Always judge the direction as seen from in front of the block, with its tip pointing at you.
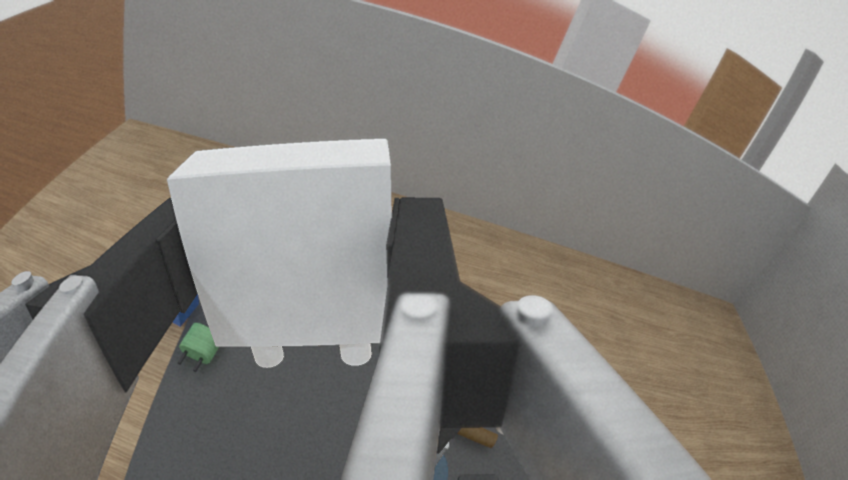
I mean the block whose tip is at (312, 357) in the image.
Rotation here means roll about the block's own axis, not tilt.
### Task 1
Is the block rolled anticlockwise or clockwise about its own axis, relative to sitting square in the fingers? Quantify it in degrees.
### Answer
Clockwise, 7°
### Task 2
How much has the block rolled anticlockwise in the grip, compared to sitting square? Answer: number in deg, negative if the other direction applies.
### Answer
-7
